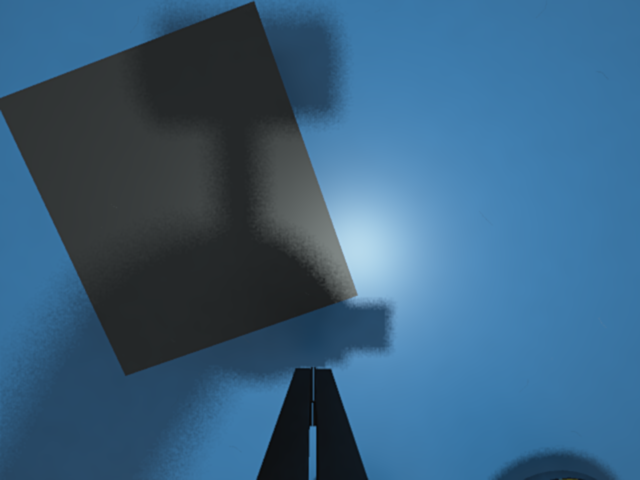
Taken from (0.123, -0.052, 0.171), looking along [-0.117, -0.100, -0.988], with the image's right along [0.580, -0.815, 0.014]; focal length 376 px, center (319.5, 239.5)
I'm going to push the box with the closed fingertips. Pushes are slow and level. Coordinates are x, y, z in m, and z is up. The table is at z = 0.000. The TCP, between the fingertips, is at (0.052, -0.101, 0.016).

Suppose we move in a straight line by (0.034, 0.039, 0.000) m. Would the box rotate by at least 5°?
Yes.

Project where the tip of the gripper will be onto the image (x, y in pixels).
(284, 267)

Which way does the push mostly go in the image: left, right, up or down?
up

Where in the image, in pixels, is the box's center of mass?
(201, 199)

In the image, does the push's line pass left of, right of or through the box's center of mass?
Right of it
